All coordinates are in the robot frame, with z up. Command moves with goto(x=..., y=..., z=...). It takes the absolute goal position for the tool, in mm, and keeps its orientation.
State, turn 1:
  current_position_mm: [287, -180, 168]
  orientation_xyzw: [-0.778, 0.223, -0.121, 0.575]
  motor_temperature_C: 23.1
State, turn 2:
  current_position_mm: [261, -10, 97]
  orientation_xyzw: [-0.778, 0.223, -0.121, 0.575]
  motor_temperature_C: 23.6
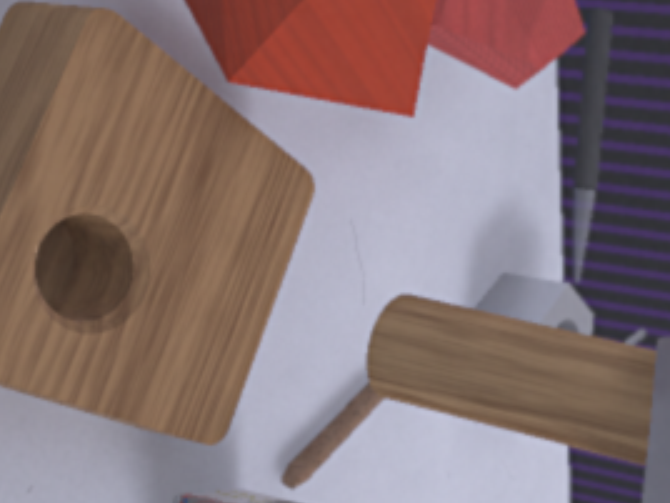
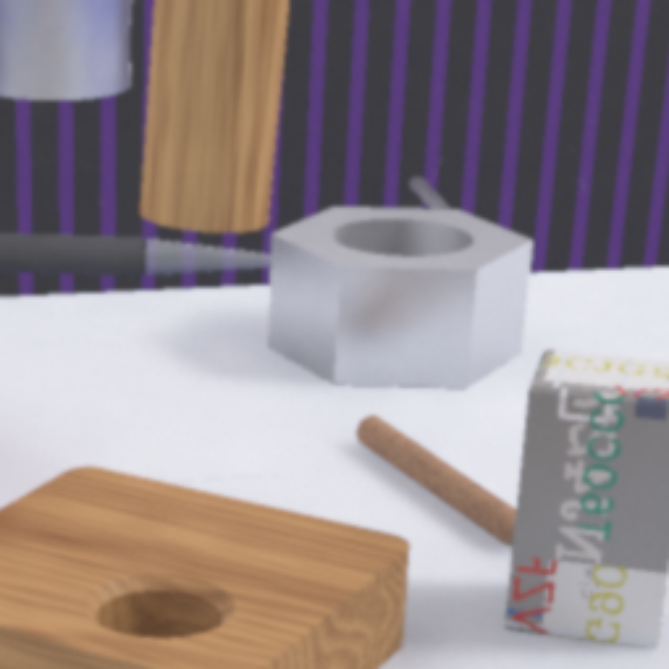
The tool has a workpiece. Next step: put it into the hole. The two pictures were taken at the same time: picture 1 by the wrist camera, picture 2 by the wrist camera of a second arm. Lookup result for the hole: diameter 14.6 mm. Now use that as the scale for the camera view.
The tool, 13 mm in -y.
goto(x=261, y=-23, z=97)

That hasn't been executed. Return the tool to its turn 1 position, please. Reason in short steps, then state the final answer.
Now at [261, -10, 97]
Move by [26, -170, 71]
x: 261 + 26 = 287
y: -10 - 170 = -180
z: 97 + 71 = 168
Answer: goto(x=287, y=-180, z=168)

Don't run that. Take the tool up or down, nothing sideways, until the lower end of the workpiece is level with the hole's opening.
goto(x=261, y=-10, z=54)
